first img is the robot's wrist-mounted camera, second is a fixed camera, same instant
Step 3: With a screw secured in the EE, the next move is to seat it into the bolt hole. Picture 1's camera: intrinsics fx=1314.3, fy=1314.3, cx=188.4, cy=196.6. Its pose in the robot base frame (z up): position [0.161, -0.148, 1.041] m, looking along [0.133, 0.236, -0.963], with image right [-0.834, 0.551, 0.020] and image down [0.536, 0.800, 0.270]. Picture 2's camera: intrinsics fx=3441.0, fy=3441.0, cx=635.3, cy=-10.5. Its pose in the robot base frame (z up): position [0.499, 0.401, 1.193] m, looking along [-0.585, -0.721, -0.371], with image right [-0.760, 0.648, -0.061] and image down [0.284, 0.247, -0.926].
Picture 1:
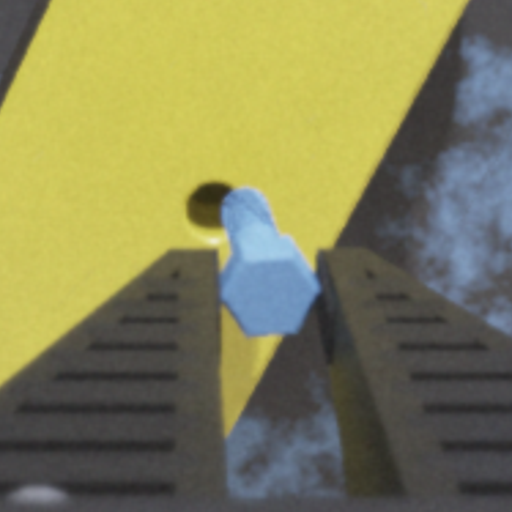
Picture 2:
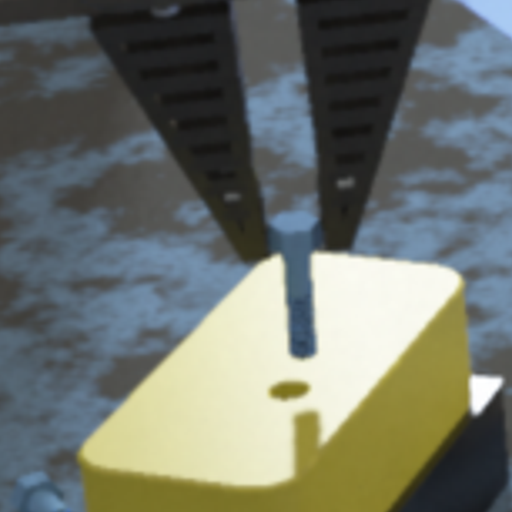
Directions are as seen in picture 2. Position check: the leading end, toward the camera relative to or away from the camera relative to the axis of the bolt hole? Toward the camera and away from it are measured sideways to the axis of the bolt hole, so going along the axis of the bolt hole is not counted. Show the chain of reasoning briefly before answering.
Picture 2: leading end at (303, 353), bolt hole at (289, 390)
Picture 1: leading end at (244, 209), bolt hole at (214, 211)
Let g be the gap along the axis, d the offset away from picture 2's camera, and s the offset to the right in picture 2
s ≈ 3.5 mm
In picture 2 it looks 6.6 mm out along the axis: 0.88 g + 0.47 d = 6.6
In picture 1 it looks 0.3 mm out along the axis: 0.28 g - 0.95 d + 0.11 s = 0.3
Solving: g = 6.4 mm, d = 2.0 mm
=> Away
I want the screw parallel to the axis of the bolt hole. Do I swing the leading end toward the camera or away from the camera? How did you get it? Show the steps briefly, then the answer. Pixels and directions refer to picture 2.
Leading end at (303, 353)
20 mm back along its center line: (297, 262)
If it were straight, that would be at (293, 260)
The difference has a component of 1.7 px toward the camera
At about 2.28 px/mm, that's 1.7 / 2.28 = 0.7 mm
Its back end leans asin(0.7 / 20) = 2° that way, so its leading end points away from the camera
=> Toward
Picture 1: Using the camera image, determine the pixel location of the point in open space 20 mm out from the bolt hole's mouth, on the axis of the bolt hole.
(221, 260)
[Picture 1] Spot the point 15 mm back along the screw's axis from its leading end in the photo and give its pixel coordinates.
(257, 251)
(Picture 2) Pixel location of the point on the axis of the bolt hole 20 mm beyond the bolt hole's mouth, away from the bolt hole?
(278, 297)
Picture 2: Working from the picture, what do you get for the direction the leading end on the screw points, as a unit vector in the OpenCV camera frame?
[0.02, 0.92, 0.40]
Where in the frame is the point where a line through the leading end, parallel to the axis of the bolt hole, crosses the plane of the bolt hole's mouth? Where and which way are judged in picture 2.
(306, 383)
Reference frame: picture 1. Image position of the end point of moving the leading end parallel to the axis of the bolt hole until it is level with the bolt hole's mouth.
(241, 195)
